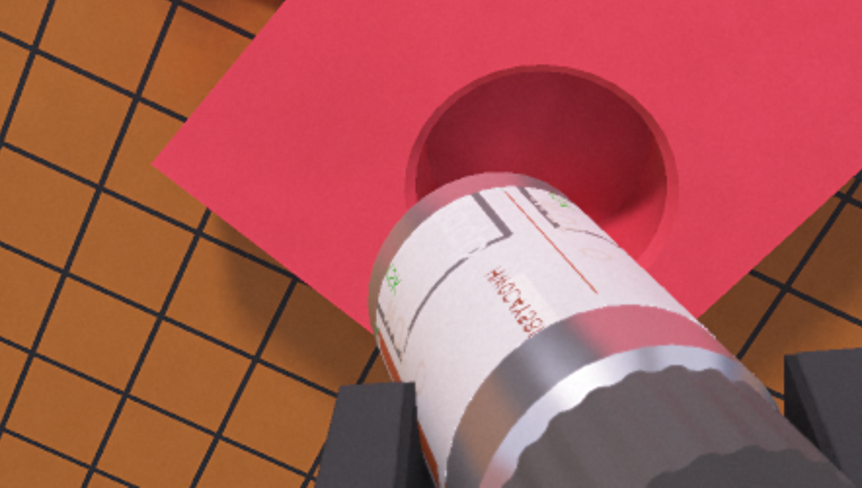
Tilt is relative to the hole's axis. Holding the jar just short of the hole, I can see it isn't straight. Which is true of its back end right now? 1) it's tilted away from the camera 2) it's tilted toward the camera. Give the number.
2

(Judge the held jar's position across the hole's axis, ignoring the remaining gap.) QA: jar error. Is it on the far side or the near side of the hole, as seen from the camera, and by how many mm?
Near side, 2.3 mm

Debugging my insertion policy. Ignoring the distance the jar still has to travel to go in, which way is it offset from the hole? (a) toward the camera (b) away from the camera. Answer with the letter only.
a

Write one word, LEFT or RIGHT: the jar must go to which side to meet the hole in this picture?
RIGHT

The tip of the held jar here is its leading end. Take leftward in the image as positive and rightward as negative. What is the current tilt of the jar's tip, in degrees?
19.7°

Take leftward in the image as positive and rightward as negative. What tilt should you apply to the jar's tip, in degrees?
-19.7°
